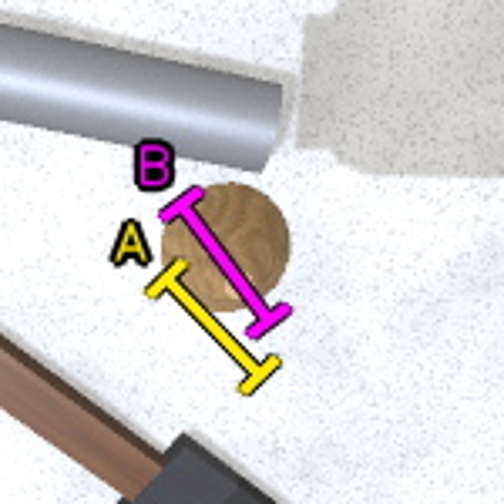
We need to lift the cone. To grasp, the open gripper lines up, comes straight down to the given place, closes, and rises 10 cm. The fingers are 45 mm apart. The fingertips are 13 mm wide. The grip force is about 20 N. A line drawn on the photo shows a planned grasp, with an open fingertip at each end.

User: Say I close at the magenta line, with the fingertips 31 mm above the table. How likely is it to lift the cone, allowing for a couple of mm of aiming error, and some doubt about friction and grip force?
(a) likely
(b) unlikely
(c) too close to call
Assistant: a
